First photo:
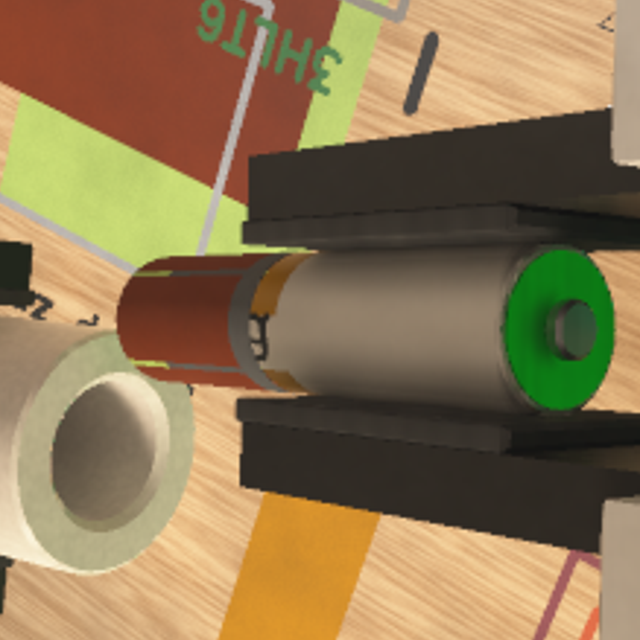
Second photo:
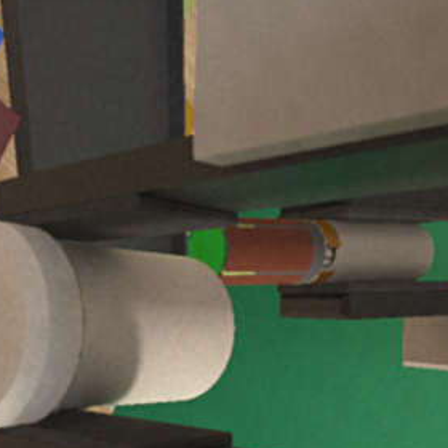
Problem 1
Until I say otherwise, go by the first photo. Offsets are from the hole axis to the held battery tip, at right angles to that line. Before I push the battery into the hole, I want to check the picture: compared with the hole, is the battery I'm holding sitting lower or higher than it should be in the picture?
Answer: higher
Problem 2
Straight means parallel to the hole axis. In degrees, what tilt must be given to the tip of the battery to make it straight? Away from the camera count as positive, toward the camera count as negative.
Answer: -16°
